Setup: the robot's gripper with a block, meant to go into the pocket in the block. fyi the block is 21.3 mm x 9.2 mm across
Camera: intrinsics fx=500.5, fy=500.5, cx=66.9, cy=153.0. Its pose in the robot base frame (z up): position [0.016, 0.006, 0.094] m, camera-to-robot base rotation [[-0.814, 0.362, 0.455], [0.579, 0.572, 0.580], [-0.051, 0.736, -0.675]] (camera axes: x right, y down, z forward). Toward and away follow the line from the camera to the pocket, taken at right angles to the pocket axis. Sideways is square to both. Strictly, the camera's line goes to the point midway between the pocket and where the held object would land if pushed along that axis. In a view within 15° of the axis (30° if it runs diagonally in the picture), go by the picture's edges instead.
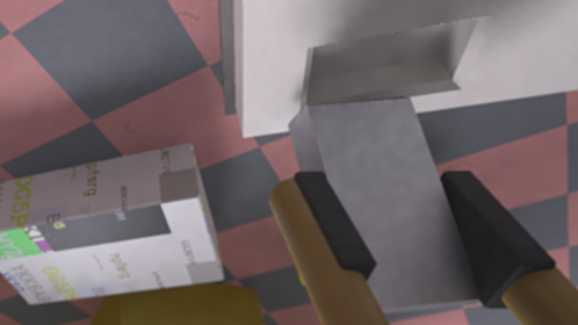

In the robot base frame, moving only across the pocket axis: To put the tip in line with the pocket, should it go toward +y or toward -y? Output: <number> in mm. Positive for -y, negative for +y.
+4
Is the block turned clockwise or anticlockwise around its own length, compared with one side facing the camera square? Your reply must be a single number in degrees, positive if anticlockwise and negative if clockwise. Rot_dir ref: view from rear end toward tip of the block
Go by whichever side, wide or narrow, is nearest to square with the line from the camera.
-33
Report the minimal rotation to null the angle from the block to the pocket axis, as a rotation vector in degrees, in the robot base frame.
[19, -5, 0]
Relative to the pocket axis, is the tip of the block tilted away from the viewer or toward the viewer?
toward
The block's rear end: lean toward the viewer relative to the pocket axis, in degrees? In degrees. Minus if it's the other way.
-18
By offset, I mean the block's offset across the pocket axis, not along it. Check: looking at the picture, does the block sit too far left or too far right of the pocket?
Too far left
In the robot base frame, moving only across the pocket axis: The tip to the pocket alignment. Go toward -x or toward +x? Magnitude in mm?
-x, 9 mm
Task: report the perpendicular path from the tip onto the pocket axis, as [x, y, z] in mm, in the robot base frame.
[-9.3, -4.1, 0.6]
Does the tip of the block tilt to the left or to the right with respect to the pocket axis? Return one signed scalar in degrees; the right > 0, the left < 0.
+6
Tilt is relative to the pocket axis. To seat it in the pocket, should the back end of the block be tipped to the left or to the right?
right
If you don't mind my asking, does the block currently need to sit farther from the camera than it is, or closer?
closer
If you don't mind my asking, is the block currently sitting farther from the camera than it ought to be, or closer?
farther
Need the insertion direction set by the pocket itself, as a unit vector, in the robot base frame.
[-0.03, -0.08, -1.00]
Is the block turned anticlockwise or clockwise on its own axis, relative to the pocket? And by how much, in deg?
clockwise, 15°
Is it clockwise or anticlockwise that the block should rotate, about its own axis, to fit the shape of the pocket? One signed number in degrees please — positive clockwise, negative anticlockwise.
-15
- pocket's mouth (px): (387, 69)
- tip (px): (345, 108)
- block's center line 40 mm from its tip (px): (407, 306)
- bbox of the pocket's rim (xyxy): [307, 22, 483, 107]
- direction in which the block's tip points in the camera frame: [-0.09, -0.94, 0.34]
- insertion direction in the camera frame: [0.03, -0.79, 0.61]
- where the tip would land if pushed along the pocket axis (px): (342, 99)
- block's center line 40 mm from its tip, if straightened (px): (423, 291)
